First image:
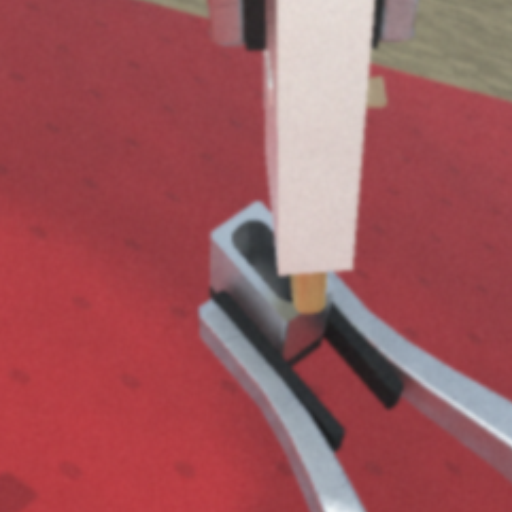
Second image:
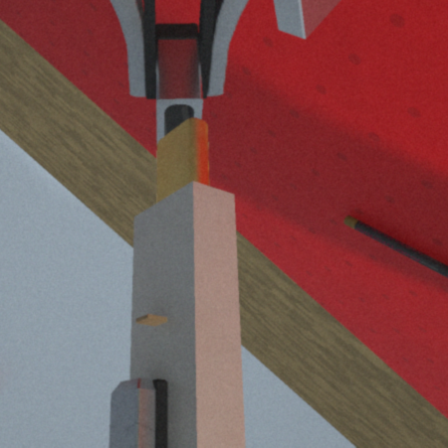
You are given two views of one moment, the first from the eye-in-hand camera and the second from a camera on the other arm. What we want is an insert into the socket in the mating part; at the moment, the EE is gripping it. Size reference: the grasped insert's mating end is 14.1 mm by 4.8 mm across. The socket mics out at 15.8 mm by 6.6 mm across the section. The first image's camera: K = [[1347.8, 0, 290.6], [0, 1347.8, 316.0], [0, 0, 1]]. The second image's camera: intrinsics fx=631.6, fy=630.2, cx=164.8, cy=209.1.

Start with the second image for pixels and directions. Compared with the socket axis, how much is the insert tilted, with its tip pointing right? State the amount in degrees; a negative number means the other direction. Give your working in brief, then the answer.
Tip at [181, 133]
50 mm back along its center line: [183, 373]
If it were straight, that would be at [192, 365]
The difference has a component of 9.2 px left
At about 5.74 px/mm, that's 9.2 / 5.74 = 1.6 mm
Its rear end leans asin(1.6 / 50) = 2° that way, so its tip points right
Answer: 2

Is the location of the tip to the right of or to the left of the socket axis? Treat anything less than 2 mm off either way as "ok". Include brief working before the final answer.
Tip at [181, 133], socket at [178, 127]
Gap along the axis ≈ 7.7 mm
Pushed straight in, it lands at [180, 105]
Its miss has a component of 2.6 px right
Scale that way ≈ 4.49 px/mm
Offset = 2.6 / 4.49 = 0.6 mm
Answer: ok

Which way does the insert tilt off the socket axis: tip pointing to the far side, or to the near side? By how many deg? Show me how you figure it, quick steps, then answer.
Tip at [181, 133]
50 mm back along its center line: [183, 373]
If it were straight, that would be at [192, 365]
The difference has a component of 10.7 px to the far side
At about 1.73 px/mm, that's 10.7 / 1.73 = 6.2 mm
Its rear end leans asin(6.2 / 50) = 7° that way, so its tip points to the near side
Answer: 7° to the near side

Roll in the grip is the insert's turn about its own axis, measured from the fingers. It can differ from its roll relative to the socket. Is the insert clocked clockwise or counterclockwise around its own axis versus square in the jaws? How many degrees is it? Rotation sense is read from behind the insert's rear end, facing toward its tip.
4° counterclockwise

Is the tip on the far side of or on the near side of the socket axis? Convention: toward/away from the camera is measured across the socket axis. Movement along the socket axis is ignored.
Near side

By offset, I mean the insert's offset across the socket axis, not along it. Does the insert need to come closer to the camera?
No.

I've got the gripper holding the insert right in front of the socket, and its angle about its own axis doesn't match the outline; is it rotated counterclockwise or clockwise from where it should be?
It's rotated 34° clockwise from where it should be.
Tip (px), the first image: [306, 274]
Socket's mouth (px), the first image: [272, 260]
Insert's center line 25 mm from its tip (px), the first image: [308, 175]
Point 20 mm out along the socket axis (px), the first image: [279, 198]
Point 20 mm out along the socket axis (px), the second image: [181, 201]
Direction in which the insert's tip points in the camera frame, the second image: [0.00, -0.91, 0.41]
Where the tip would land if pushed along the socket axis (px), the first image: [302, 295]

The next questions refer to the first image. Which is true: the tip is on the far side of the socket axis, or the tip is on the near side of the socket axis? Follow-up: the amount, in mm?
5.3 mm to the near side

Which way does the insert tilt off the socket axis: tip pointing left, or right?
Right
